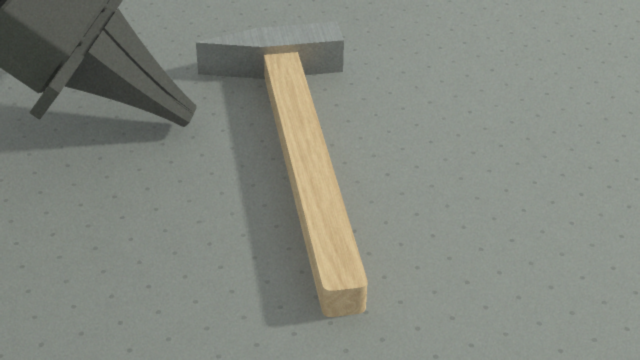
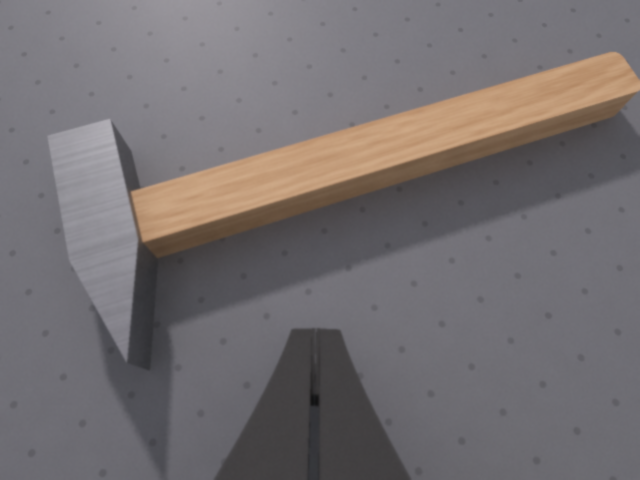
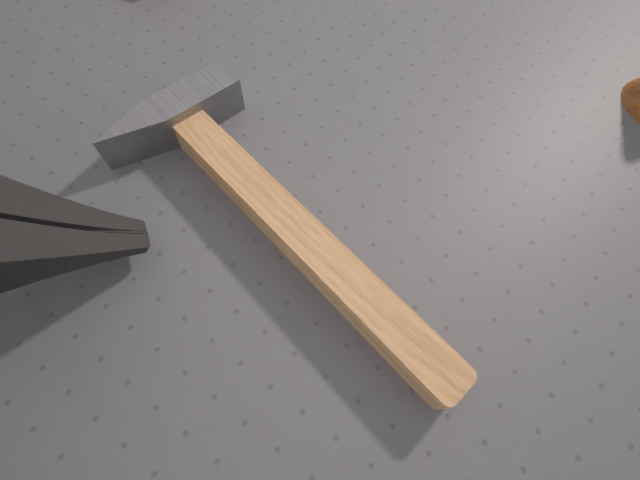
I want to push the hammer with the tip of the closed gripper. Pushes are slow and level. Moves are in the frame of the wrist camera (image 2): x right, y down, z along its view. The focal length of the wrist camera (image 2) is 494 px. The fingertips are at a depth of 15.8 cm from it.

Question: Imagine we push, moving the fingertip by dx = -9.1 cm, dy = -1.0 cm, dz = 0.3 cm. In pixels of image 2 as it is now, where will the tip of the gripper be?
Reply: (34, 301)

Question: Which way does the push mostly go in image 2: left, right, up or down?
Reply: left

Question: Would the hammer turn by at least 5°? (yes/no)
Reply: yes

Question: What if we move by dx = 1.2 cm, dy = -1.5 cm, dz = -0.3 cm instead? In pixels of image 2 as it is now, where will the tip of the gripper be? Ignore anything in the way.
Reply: (354, 285)

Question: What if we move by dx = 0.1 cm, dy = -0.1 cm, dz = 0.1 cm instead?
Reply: (320, 328)

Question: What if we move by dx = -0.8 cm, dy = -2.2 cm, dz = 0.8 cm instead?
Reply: (293, 261)

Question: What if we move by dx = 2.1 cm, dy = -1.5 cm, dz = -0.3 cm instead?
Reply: (384, 287)
